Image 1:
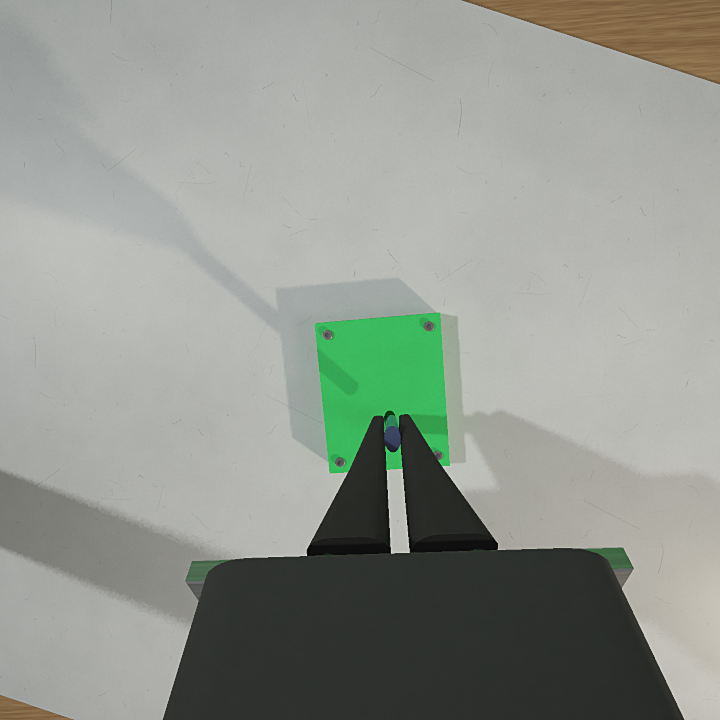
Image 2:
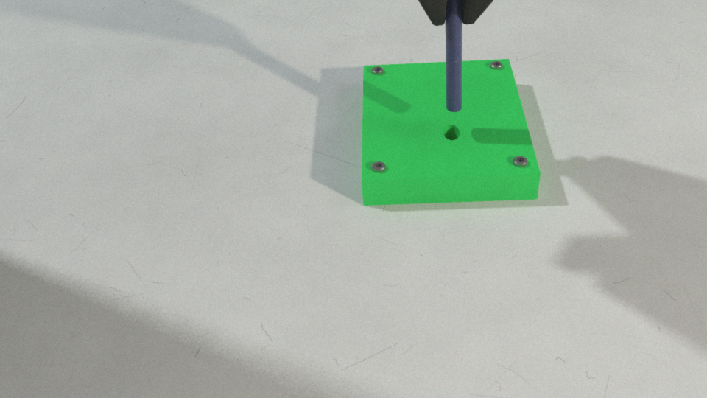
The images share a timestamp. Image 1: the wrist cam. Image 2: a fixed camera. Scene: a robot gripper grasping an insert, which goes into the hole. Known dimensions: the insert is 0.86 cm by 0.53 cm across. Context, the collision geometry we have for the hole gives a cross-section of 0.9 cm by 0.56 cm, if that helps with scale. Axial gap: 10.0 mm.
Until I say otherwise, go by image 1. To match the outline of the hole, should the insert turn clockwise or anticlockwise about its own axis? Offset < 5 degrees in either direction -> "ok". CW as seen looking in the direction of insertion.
ok
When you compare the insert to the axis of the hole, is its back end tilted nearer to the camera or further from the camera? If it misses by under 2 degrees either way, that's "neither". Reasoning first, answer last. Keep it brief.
If it were straight, the insert would be seen about 16° from end-on
It's seen about 6° from end-on
Its back end leans 16 - 6 = 10° nearer to the camera, so its tip points further from the camera
Answer: nearer
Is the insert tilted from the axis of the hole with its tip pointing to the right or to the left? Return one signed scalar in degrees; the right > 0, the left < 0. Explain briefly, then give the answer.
Tip at (392,424)
30 mm back along its center line: (392,433)
If it were straight, that would be at (394,448)
The difference has a component of 0.8 px to the left
At about 2.77 px/mm, that's 0.8 / 2.77 = 0.3 mm
Its back end leans asin(0.3 / 30) = 1° that way, so its tip points to the right
Answer: 1
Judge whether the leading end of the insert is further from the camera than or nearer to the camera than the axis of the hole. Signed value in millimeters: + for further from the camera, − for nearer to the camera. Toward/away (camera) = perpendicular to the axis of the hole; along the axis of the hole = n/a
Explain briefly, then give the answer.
Image 1: tip at (392,424), hole at (390,419)
Image 2: tip at (454,106), hole at (451,132)
Let g be the gap along the axis, d the offset away from image 1's camera, and s the offset to the right in image 1
s ≈ 0.7 mm
In image 1 it looks 2.2 mm out along the axis: 0.27 g + 0.96 d - 0.01 s = 2.2
In image 2 it looks 8.4 mm out along the axis: 0.81 g - 0.58 d + 0.07 s = 8.4
Solving: g = 10.0 mm, d = -0.5 mm
Answer: -0.5
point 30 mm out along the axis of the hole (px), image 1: (392,440)
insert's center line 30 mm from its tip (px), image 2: (453,17)
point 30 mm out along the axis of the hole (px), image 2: (453,53)
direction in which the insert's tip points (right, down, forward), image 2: [0.07, 0.86, 0.51]
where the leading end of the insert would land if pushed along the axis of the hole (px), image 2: (453,131)
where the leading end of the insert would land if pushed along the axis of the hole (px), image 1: (391,418)
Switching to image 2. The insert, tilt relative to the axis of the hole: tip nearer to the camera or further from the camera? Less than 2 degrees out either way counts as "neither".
nearer
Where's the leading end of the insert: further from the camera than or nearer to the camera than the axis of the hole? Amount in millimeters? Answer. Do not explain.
further, 0.5 mm
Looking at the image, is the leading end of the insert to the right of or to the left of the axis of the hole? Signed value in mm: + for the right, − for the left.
0.6
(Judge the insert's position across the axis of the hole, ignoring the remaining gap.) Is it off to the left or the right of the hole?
right
